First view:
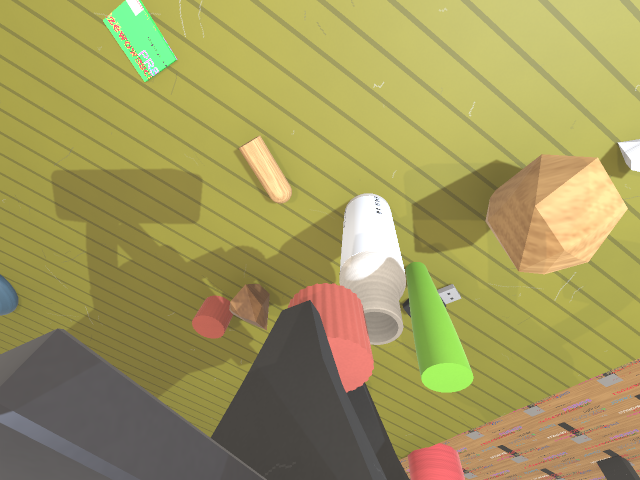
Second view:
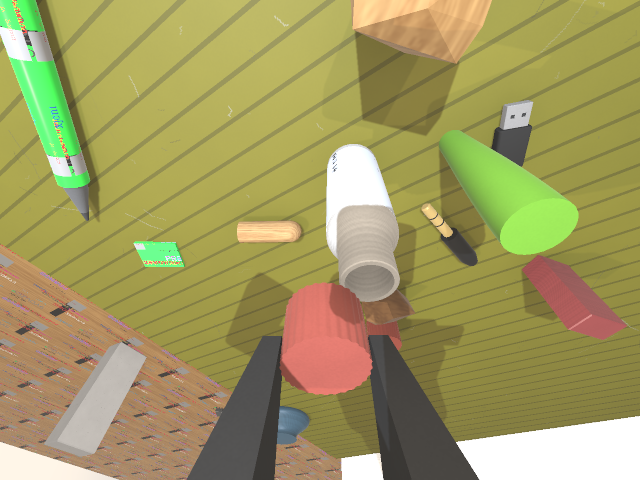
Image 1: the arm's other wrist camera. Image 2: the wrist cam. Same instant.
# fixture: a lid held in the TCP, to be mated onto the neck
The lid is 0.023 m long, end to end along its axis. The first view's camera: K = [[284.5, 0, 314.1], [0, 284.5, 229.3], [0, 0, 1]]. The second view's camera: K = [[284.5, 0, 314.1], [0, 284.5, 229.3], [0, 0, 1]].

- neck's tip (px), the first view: (375, 327)
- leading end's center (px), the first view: (325, 312)
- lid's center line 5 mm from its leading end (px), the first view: (325, 322)
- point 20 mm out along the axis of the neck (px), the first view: (379, 377)
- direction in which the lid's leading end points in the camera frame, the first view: [0.00, -0.50, 0.87]
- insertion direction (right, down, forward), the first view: [0.13, -0.51, 0.85]
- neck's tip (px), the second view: (369, 282)
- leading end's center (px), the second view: (324, 311)
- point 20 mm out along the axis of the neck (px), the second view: (377, 335)
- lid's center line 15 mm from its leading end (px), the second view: (325, 346)
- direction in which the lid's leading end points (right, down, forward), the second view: [0.00, -0.50, 0.87]
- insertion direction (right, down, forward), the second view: [0.04, -0.59, 0.80]
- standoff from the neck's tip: 1.8 mm
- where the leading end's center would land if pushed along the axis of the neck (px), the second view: (324, 307)
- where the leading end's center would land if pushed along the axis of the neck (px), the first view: (325, 308)
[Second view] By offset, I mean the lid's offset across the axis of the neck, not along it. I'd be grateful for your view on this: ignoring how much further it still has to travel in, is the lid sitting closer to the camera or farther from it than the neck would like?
farther
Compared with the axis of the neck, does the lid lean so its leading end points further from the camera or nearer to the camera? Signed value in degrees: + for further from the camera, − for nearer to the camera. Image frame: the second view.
6.4
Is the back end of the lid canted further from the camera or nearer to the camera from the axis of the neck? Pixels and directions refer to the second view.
nearer
